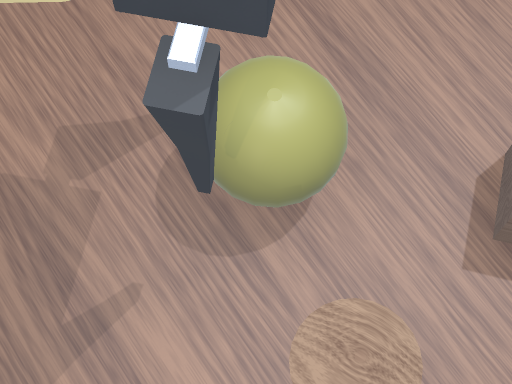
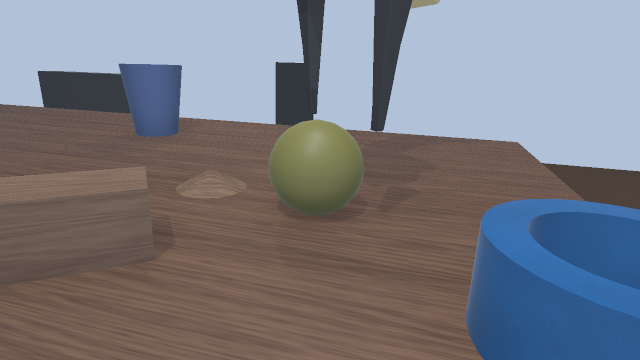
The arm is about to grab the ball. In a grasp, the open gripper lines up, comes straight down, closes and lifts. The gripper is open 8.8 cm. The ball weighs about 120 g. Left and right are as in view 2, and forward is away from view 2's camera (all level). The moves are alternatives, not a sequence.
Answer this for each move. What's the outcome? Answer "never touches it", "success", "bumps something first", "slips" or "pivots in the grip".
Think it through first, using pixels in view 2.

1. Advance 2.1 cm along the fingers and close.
Open fingertips: (313, 137) and (371, 160)
Their height above the table: 5.1 cm
Way in: clear.
The fingers overlap it by 1.8 cm from their tips.
They meet a corner or a slope.
That's too steep for friction to hold.
Answer: slips

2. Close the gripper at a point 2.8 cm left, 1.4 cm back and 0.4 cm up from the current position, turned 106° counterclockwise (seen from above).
Open fingertips: (253, 122) and (344, 113)
Their height above the table: 7.5 cm
Way in: clear.
Between the pads: nothing. They close 0.2 cm short of it.
Answer: never touches it

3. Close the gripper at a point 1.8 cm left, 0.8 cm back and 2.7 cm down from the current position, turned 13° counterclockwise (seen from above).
Open fingertips: (282, 147) and (357, 169)
Their height above the table: 4.5 cm
Way in: clear.
The fingers overlap it by 2.9 cm from their tips.
Width at the pads: 7.0 cm
Once gripped, the pads press on it about 10° from head-on.
Weight: about 120 g
Center of mass: (316, 167), 0.1 cm horizontally from the middle of where it's gripped
The pads can hold that.
Answer: success
